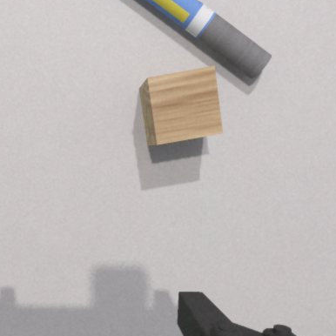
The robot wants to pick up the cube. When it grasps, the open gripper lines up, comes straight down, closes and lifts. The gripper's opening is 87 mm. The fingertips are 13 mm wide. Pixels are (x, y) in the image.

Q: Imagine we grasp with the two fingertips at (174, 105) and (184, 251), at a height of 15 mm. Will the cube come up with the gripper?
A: No
